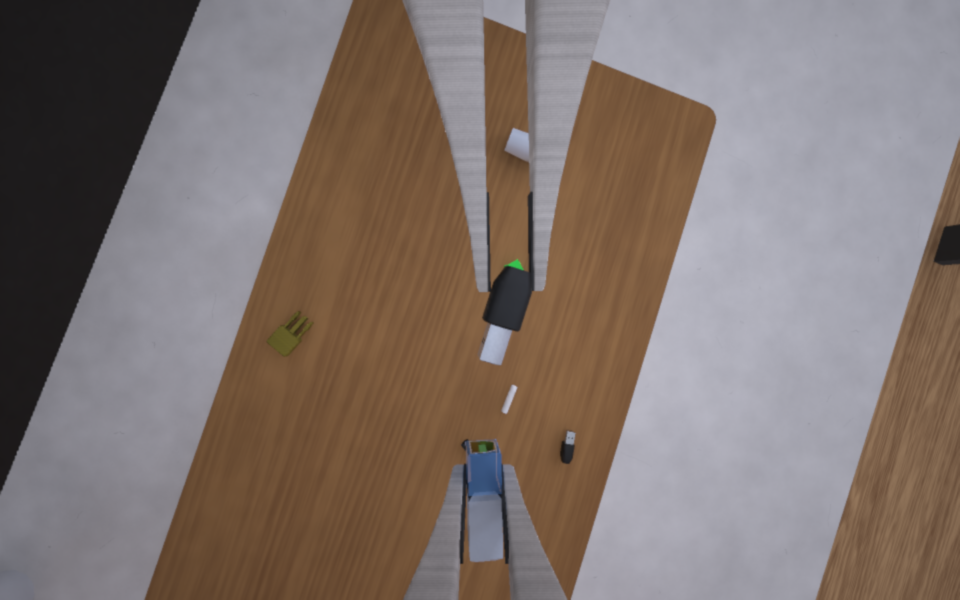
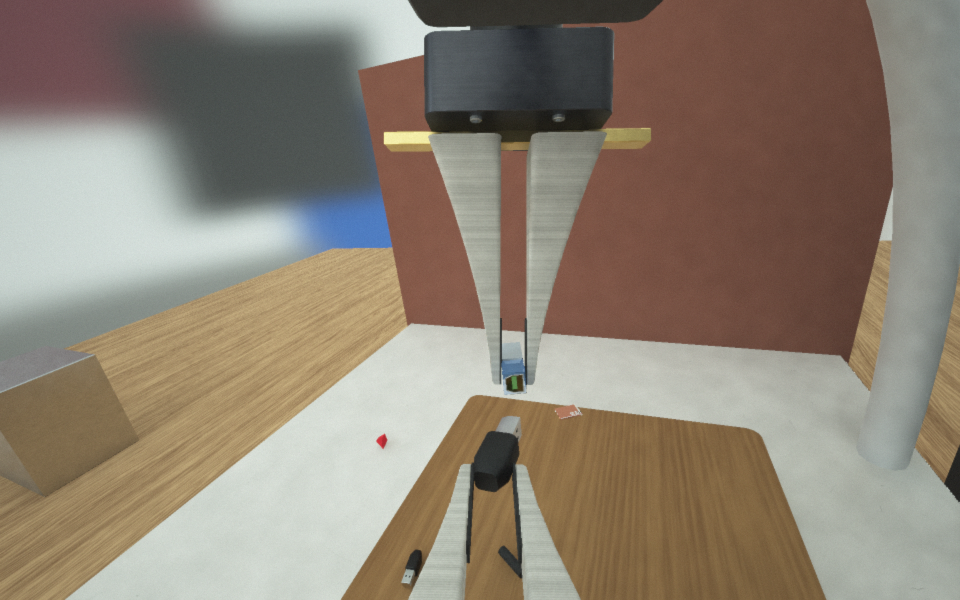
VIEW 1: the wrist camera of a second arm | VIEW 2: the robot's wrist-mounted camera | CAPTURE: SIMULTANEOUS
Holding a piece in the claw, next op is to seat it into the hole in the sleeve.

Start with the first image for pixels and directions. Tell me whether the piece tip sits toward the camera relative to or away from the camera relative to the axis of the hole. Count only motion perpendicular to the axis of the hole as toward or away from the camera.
away
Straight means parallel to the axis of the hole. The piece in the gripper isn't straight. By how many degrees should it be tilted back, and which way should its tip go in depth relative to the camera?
2°, tip away from the camera
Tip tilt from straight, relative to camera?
2° toward the camera.
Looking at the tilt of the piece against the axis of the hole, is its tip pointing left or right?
left
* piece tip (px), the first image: (488, 360)
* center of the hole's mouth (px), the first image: (482, 446)
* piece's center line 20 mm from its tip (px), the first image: (507, 301)
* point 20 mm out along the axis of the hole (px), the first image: (481, 385)
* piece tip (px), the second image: (512, 424)
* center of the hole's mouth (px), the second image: (514, 383)
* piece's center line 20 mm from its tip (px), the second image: (496, 458)
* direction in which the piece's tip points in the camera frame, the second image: [0.34, -0.31, 0.89]
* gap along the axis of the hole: 27 mm
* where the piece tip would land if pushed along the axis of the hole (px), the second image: (508, 388)
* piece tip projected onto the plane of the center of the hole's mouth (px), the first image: (490, 442)
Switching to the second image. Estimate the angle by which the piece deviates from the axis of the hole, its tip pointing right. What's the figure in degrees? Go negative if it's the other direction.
19
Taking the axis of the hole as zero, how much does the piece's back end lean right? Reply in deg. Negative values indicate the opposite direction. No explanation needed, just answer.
-19
